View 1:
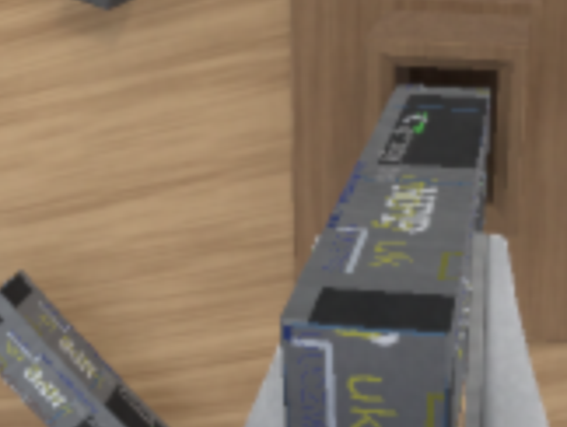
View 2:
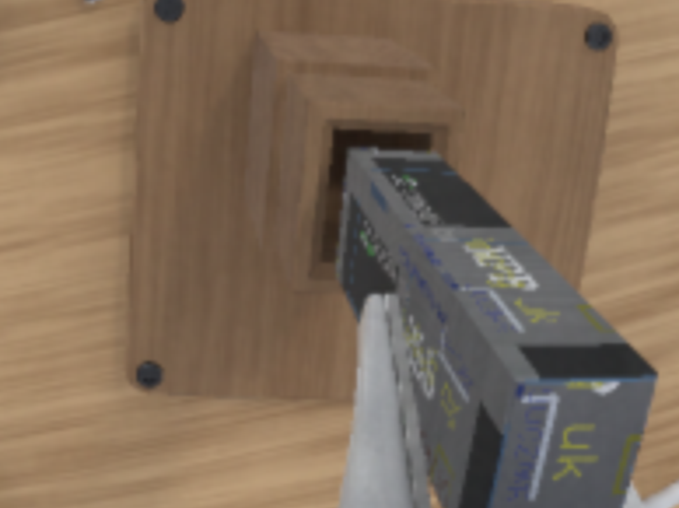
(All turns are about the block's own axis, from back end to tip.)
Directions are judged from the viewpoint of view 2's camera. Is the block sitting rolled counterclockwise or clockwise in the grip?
Clockwise
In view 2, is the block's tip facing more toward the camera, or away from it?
Away
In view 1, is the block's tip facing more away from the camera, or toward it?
Away
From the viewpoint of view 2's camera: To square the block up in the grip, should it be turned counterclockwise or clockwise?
Counterclockwise
